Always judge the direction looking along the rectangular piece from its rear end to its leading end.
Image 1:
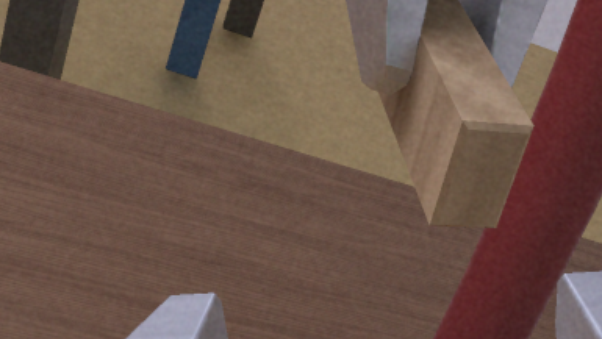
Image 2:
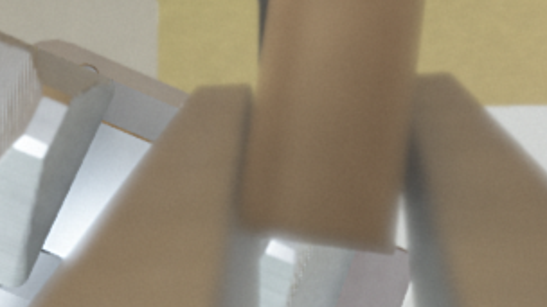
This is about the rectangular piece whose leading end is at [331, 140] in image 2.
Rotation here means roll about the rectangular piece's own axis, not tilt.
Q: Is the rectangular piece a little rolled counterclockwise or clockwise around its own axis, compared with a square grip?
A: Clockwise
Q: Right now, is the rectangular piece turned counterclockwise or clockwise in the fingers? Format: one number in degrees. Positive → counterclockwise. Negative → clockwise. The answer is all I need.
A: -10.9
